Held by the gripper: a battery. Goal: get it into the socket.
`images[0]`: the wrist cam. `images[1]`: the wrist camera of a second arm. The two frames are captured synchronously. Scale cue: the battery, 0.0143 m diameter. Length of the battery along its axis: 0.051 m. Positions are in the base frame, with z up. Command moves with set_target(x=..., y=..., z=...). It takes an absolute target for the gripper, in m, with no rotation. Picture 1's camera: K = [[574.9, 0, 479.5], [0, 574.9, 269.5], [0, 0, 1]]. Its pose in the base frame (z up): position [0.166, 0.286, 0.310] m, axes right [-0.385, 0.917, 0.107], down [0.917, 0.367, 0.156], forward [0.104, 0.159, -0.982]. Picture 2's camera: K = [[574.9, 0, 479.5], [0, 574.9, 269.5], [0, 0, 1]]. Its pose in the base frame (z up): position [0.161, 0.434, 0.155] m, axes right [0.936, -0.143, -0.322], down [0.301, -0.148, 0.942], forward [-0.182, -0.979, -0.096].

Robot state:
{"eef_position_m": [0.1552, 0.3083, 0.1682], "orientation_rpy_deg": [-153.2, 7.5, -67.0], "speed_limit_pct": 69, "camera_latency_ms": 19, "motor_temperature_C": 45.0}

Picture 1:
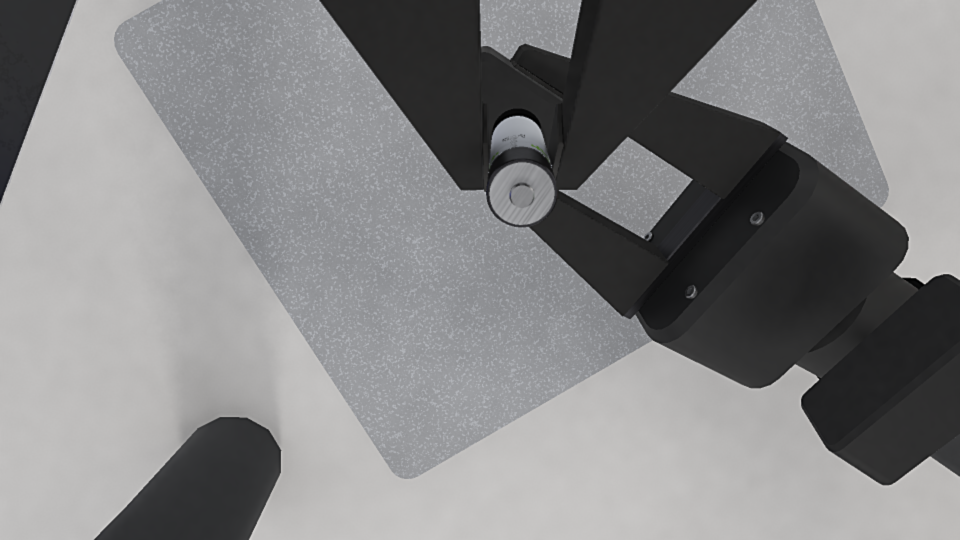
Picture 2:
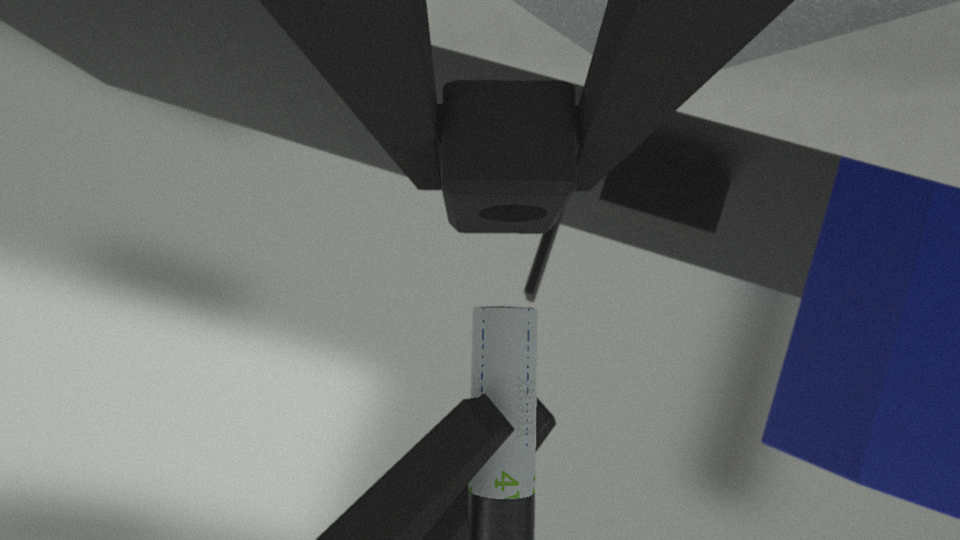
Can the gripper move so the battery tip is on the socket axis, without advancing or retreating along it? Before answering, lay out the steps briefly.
Now at [0.1552, 0.3083, 0.1682]
Move by [0.0018, 0.0017, -0.0006]
x: 0.1552 + 0.0018 = 0.1570
y: 0.3083 + 0.0017 = 0.3100
z: 0.1682 - 0.0006 = 0.1676
Final answer: set_target(x=0.1570, y=0.3100, z=0.1676)
